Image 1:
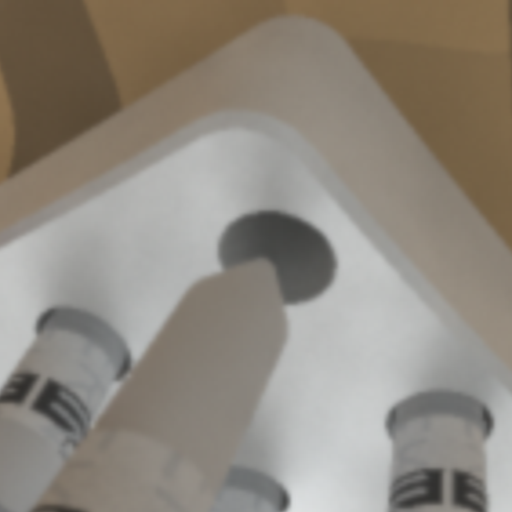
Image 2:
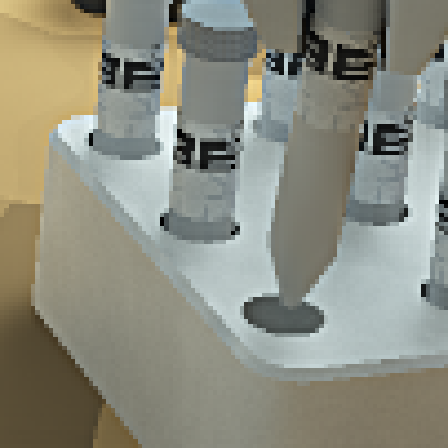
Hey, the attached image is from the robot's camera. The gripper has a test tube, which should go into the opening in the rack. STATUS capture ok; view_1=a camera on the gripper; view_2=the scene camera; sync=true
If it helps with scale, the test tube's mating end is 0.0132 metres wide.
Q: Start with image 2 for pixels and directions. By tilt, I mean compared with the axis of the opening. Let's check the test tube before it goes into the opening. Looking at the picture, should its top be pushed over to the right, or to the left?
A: Left

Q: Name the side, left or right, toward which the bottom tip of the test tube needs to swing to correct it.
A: right

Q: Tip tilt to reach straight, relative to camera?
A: 4° toward the camera.

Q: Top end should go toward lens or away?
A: away
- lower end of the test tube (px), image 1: [262, 268]
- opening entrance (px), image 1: [276, 259]
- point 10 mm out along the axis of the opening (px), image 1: [262, 304]
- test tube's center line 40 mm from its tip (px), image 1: [143, 479]
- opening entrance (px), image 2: [283, 315]
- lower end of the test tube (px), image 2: [290, 303]
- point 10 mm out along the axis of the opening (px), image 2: [288, 266]
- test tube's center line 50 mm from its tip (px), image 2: [339, 66]
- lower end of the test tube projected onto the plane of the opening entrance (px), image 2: [289, 317]
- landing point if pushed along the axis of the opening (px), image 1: [267, 255]
